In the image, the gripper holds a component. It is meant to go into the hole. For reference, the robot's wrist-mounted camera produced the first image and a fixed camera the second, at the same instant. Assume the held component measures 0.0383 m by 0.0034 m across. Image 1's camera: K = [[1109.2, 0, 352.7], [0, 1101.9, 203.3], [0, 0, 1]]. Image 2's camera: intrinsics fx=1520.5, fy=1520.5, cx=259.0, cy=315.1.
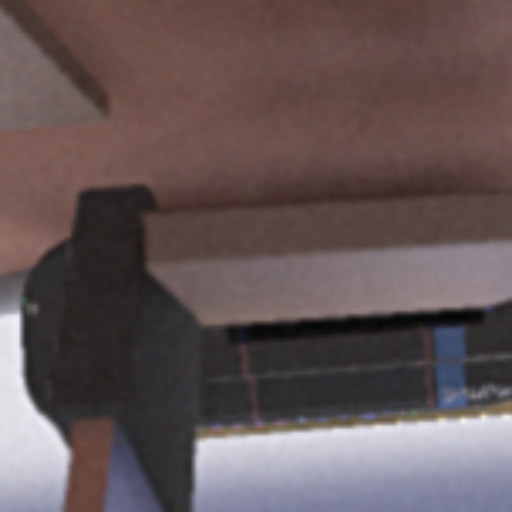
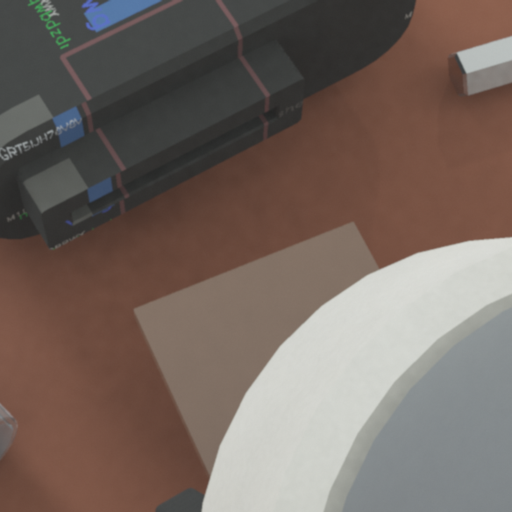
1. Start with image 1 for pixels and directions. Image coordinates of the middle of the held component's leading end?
(348, 302)
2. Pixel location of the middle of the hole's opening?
(355, 320)
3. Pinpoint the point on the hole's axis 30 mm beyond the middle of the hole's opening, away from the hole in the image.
(345, 296)
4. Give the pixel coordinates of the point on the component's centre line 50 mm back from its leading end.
(393, 262)
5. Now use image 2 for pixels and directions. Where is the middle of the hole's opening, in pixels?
(177, 164)
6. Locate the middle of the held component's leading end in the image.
(244, 269)
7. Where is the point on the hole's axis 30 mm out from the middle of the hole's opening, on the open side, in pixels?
(271, 309)
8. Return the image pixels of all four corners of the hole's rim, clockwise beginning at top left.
(72, 212), (277, 107), (277, 119), (74, 223)
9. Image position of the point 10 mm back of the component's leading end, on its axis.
(270, 320)
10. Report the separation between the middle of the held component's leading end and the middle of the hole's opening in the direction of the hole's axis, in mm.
21.8 mm
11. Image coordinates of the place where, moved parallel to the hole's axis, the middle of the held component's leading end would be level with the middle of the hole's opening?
(176, 165)
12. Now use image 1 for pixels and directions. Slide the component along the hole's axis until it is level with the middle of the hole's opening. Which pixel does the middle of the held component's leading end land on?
(355, 319)
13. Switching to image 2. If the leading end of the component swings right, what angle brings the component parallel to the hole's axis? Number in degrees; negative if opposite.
-6.0
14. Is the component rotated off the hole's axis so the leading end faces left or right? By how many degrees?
right, 6.0°
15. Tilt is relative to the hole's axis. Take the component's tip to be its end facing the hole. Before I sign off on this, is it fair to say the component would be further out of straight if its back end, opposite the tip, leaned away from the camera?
No
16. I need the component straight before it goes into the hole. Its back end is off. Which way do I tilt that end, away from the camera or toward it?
Away from the camera.
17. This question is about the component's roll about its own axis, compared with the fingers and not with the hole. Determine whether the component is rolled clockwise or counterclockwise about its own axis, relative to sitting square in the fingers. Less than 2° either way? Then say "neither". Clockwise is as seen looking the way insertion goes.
neither
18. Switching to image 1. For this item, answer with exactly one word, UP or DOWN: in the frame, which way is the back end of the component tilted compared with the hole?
DOWN
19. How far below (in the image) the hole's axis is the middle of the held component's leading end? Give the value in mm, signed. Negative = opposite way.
-0.2
